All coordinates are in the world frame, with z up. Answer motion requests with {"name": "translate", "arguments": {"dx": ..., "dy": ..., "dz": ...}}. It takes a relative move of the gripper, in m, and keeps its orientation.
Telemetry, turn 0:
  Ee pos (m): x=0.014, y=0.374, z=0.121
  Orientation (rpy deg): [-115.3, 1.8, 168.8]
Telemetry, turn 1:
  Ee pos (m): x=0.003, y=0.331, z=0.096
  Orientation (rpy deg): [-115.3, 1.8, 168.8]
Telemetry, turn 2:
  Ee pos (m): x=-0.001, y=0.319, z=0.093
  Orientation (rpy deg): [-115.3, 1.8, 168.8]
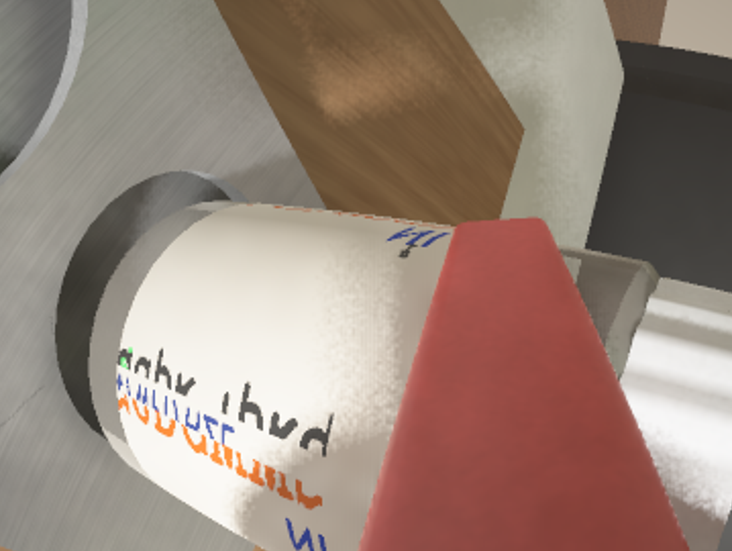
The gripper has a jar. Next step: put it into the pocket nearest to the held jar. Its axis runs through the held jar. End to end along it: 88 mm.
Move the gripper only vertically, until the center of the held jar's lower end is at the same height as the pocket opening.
{"name": "translate", "arguments": {"dx": 0.000, "dy": 0.000, "dz": -0.007}}

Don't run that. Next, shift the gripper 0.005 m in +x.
{"name": "translate", "arguments": {"dx": 0.005, "dy": 0.000, "dz": 0.000}}
